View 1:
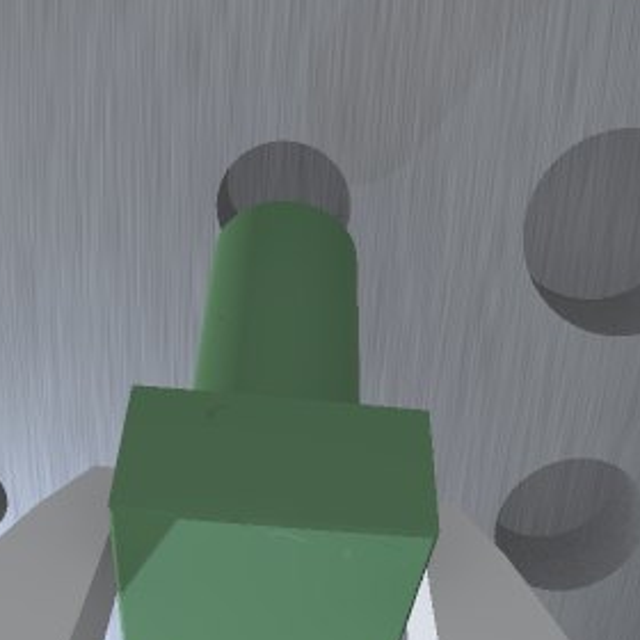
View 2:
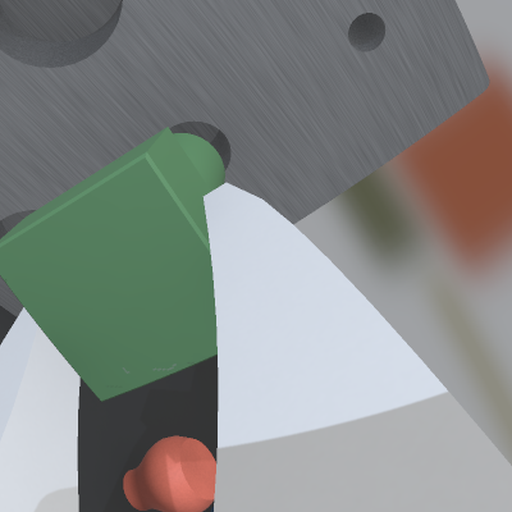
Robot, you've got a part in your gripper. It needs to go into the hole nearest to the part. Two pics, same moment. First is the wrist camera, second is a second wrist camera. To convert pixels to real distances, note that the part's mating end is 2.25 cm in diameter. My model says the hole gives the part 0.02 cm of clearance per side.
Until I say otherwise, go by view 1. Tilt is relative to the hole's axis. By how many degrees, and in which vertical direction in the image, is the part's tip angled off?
20.6° up

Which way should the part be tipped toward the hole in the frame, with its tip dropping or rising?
dropping

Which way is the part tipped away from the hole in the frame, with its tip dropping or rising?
rising

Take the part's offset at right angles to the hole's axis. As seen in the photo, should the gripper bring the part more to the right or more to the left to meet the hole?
It should bring it more to the left.

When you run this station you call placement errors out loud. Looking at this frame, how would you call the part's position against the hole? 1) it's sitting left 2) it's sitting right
2

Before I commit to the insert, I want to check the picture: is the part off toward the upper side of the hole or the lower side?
It's off toward the lower side in the picture.

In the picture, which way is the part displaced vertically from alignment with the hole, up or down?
Down
